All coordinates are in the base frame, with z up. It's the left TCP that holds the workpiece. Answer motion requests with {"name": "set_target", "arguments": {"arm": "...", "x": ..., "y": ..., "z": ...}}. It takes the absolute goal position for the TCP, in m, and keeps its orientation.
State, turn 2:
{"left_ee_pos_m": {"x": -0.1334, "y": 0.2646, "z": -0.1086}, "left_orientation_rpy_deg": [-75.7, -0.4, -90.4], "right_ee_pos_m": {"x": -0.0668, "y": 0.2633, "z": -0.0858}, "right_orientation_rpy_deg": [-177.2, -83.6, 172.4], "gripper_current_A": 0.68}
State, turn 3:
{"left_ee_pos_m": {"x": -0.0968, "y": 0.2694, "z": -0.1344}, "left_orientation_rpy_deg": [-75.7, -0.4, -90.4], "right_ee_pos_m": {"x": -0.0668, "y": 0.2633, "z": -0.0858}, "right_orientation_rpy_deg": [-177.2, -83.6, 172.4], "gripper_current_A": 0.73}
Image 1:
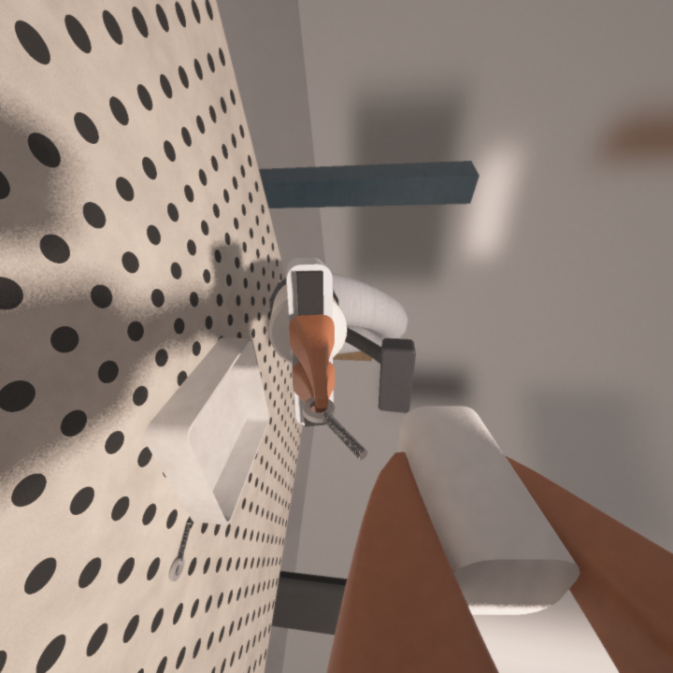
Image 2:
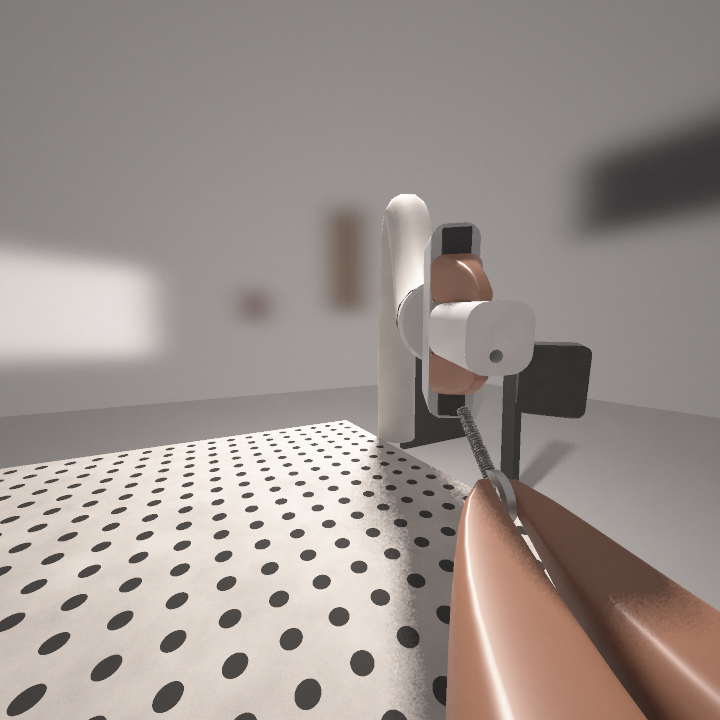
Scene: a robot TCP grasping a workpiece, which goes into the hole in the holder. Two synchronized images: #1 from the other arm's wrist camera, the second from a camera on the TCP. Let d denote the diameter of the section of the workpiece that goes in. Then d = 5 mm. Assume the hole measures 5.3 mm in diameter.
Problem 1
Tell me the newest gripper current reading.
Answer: 0.73 A
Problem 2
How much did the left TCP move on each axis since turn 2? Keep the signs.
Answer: {"x": 0.0366, "y": 0.0048, "z": -0.0258}
